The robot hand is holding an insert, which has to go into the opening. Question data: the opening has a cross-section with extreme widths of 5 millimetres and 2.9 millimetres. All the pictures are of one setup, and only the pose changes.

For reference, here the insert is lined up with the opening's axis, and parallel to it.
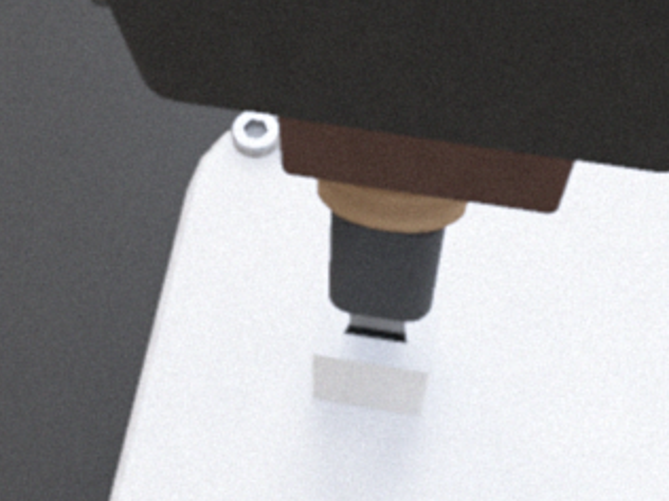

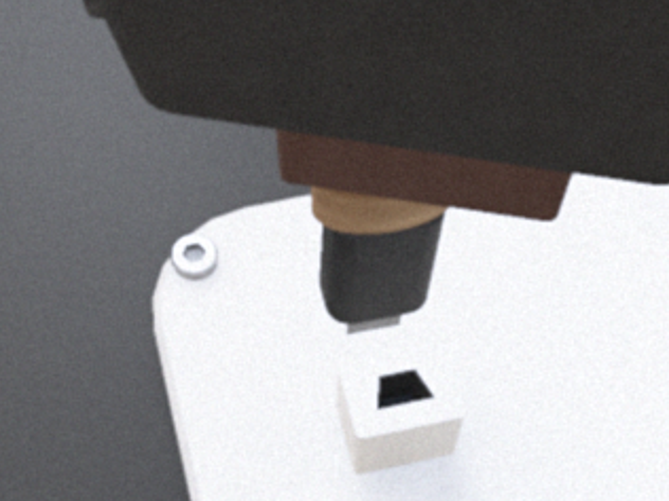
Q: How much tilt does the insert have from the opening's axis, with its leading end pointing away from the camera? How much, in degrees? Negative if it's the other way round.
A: 0
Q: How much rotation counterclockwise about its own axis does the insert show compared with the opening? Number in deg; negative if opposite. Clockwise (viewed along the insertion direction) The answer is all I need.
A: -1
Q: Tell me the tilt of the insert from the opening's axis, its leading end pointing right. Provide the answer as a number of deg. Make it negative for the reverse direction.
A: -1
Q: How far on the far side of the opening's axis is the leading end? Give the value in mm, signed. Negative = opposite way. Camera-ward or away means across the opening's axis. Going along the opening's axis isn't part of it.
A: 1
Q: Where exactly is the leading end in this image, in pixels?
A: [369, 317]

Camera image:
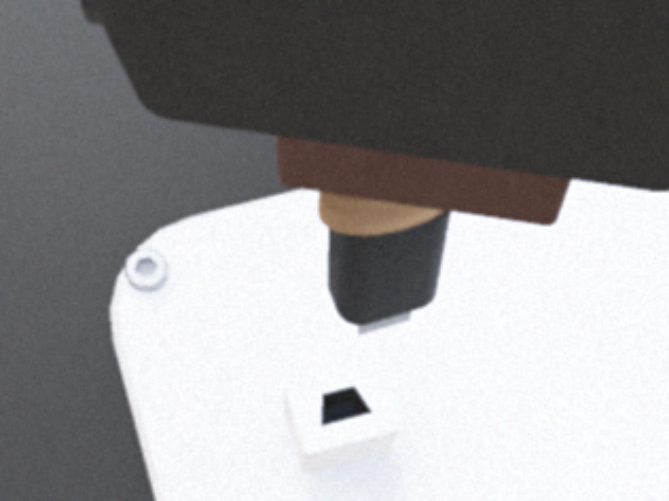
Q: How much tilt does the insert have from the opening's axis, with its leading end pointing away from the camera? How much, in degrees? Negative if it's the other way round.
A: -8
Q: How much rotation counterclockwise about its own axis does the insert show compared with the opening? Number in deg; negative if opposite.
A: 2
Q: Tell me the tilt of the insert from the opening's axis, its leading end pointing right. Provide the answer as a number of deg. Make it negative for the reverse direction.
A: 4
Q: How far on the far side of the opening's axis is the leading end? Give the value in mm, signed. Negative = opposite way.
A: 1
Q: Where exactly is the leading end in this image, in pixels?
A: [378, 315]
